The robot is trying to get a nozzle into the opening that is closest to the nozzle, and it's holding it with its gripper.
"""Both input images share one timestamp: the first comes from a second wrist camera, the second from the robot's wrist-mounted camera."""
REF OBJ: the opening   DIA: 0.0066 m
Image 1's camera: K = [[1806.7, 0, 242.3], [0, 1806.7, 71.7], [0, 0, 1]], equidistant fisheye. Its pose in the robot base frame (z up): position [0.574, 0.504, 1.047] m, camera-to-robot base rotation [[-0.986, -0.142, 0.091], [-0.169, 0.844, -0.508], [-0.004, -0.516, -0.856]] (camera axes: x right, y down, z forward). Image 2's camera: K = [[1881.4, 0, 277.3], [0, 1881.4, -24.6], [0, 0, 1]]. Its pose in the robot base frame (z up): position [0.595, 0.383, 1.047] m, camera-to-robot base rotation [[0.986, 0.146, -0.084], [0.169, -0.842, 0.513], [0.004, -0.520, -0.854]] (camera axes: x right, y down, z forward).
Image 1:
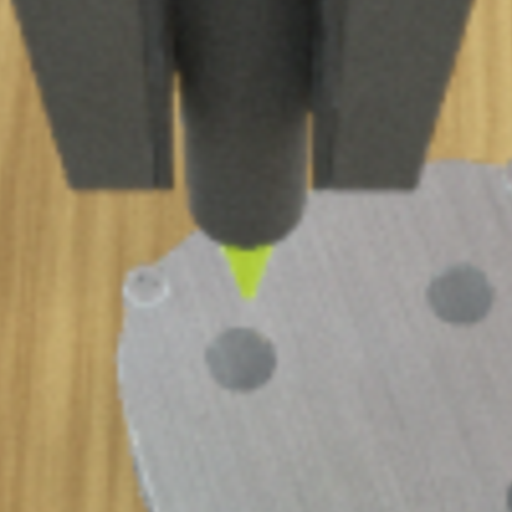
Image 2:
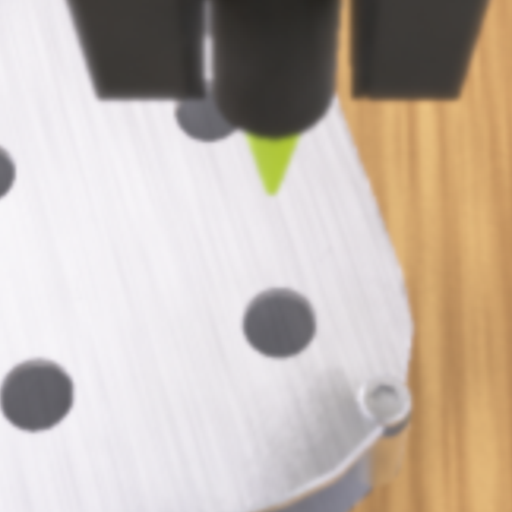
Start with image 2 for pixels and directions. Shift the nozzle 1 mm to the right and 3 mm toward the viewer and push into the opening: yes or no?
Yes. It's already straight, so go ahead.
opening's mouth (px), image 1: (241, 359)
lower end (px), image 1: (248, 292)
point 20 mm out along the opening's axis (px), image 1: (240, 269)
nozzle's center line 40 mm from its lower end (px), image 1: (243, 31)
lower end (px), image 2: (271, 189)
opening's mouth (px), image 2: (279, 322)
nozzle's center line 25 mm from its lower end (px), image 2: (274, 31)
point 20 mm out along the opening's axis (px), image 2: (280, 230)
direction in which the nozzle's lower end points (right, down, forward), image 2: [-0.01, 0.52, 0.85]
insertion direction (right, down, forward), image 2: [0.00, 0.52, 0.85]
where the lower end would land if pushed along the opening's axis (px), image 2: (271, 292)
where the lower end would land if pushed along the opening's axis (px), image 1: (248, 387)
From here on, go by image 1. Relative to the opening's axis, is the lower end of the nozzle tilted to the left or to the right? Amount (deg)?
0°
